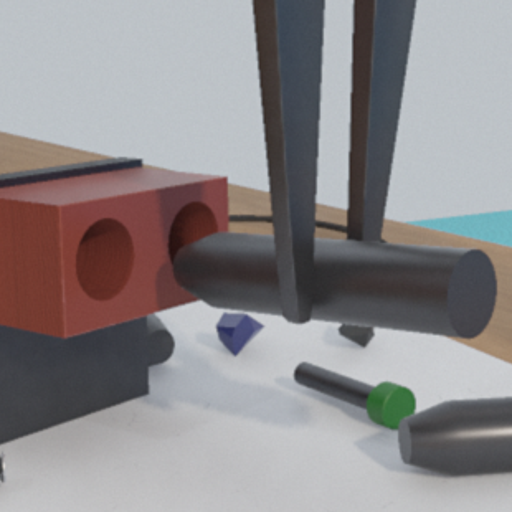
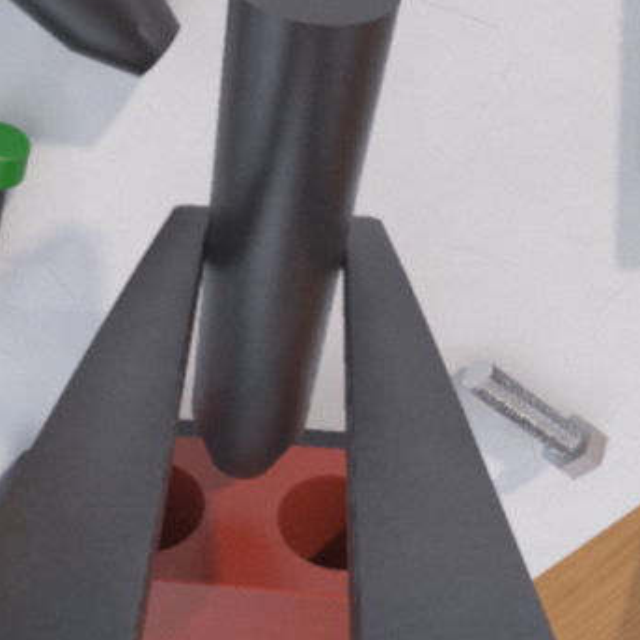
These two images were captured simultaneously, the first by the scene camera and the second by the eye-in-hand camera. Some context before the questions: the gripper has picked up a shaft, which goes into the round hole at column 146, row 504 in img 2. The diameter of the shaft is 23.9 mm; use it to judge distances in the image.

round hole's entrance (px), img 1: (193, 240)
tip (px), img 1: (188, 267)
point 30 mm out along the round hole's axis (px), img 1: (264, 249)
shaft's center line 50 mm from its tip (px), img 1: (310, 278)
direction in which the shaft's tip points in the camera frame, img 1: [-0.73, -0.11, 0.67]
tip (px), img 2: (242, 452)
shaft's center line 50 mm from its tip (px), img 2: (269, 280)
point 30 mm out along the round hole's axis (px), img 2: (142, 411)
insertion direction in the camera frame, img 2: [-0.01, 0.75, 0.66]
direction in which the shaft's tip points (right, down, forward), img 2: [-0.07, 0.71, 0.70]
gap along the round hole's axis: 15.4 mm
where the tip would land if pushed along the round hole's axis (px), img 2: (239, 498)
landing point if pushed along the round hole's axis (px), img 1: (152, 261)
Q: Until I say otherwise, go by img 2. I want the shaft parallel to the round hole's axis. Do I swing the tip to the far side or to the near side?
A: near side
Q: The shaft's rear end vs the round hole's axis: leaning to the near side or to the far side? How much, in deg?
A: near side, 4°
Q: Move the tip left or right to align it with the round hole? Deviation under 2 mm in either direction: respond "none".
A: left
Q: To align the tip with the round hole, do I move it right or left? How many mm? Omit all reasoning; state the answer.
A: left, 20.9 mm
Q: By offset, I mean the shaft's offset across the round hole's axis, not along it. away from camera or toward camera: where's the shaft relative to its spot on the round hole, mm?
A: away from camera, 1.9 mm
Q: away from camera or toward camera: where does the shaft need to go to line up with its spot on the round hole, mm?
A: toward camera, 1.9 mm
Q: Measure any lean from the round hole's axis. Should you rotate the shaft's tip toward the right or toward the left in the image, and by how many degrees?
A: Toward the right, 3°
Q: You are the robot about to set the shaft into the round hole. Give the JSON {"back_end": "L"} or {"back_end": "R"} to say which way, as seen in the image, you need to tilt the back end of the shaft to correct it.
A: {"back_end": "L"}
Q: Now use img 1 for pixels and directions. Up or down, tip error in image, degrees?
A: Down 2°
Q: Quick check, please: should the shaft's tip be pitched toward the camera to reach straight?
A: Yes
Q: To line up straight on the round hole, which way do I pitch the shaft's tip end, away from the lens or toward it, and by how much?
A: Toward the lens, 4°
